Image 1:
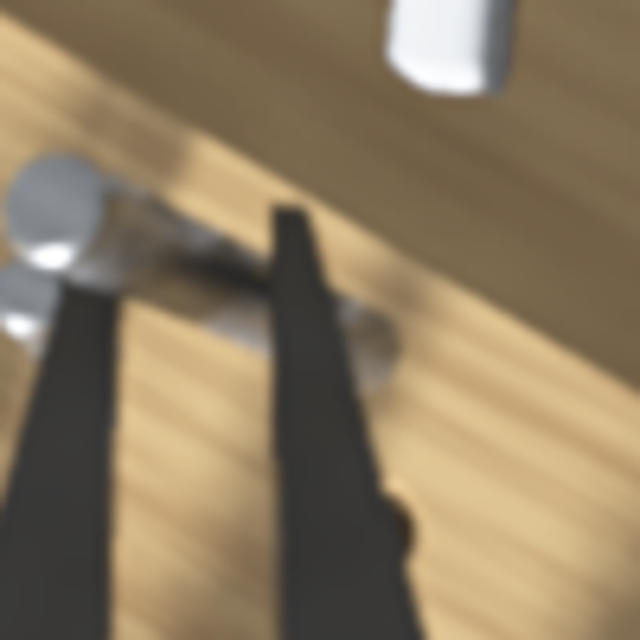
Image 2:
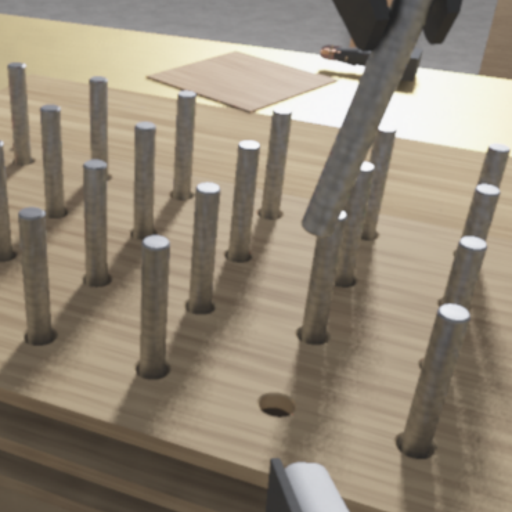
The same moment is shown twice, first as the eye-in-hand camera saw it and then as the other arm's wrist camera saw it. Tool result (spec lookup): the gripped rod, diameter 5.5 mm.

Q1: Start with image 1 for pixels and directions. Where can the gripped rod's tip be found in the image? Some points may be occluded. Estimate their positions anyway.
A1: [363, 350]
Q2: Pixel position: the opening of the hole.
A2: [372, 530]
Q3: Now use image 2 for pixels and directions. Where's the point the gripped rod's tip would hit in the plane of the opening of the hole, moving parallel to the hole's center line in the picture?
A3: [283, 431]
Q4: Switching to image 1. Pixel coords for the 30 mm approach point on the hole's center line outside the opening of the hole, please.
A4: [359, 496]
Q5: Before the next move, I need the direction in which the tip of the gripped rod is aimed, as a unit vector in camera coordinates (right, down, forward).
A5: [0.27, 0.35, 0.90]
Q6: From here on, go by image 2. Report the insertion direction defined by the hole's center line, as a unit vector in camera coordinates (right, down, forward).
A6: [-0.03, 0.81, 0.59]
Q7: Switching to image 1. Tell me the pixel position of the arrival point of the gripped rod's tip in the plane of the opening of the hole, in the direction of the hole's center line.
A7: [381, 424]
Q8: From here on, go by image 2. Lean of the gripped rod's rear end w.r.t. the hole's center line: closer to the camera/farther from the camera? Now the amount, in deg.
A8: 5° farther
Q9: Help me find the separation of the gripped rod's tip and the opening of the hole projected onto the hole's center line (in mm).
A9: 43
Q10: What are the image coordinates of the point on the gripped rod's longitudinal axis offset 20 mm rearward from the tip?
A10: [366, 111]
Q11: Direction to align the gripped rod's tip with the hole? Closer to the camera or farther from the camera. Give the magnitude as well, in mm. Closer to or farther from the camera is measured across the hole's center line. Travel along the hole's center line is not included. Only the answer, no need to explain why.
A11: 8 mm farther
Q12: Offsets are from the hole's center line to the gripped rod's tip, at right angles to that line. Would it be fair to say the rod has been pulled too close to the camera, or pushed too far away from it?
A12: pulled
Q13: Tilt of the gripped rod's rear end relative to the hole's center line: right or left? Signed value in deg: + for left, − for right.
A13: -13
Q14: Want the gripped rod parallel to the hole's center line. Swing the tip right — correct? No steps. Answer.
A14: Yes
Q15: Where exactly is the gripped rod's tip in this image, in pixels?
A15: [315, 230]
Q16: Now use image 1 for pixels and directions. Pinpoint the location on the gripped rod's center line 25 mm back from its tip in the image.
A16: [245, 295]
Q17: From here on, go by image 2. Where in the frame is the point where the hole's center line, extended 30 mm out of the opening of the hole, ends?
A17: [296, 275]
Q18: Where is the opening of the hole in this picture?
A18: [276, 404]
